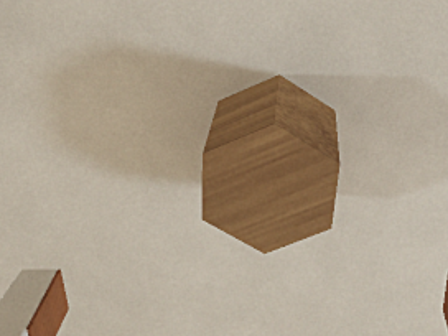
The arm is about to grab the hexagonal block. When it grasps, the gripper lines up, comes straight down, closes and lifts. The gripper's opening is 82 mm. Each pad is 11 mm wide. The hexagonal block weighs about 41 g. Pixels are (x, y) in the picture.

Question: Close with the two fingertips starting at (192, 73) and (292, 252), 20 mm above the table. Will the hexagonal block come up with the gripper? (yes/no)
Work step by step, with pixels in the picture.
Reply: Way in: clear.
The fingers overlap it by 21 mm from their tips.
Width at the pads: 43 mm
Once gripped, the pads press on it head-on.
Weight: about 41 g
Center of mass: (272, 161), 11 mm horizontally from the middle of where it's gripped
The pads can hold that.
Answer: yes
